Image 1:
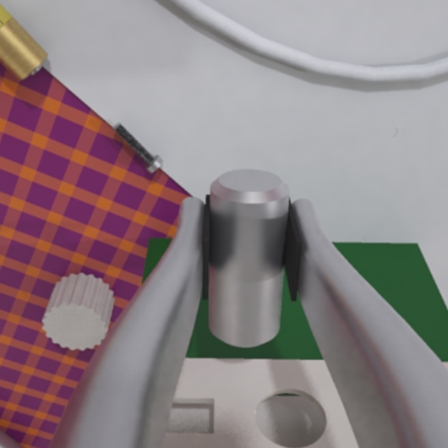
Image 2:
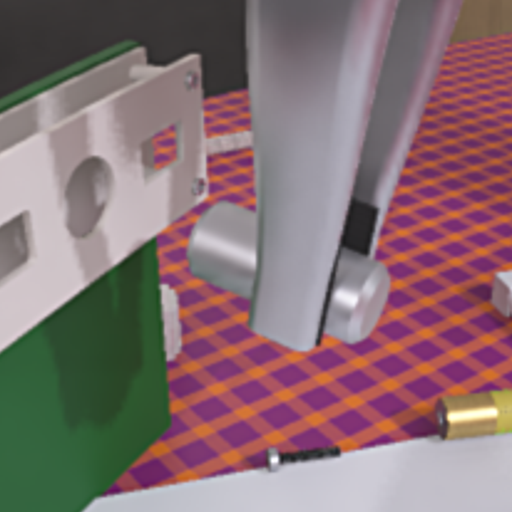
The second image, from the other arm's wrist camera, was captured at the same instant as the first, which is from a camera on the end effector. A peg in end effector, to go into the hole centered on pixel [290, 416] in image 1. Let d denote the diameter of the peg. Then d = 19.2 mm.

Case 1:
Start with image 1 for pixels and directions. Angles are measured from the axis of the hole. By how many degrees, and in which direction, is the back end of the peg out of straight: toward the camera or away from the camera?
9°, away from the camera
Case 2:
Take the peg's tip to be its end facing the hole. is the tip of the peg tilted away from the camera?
no
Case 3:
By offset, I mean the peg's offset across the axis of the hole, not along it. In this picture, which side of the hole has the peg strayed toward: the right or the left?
It has strayed toward the left.
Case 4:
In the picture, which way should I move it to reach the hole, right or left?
right
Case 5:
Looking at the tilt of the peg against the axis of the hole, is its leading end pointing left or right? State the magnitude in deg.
1° right
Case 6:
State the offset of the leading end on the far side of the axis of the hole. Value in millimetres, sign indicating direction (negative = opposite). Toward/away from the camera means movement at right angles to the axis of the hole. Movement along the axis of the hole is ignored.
+10
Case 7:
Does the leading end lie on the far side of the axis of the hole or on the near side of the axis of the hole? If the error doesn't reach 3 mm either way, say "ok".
far side
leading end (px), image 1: (243, 330)
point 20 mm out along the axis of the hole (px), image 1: (297, 367)
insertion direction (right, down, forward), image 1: [-0.01, 0.83, 0.56]
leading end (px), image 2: (204, 236)
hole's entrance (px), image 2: (90, 198)
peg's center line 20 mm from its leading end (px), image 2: (280, 267)
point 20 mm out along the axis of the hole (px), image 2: (163, 214)
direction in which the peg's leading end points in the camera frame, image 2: [-0.82, -0.42, 0.38]
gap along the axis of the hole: 22 mm
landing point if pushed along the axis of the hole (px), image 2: (128, 219)
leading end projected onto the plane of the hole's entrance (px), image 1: (240, 383)
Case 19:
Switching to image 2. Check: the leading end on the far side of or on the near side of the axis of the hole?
far side
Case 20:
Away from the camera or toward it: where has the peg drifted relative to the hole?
Away from it
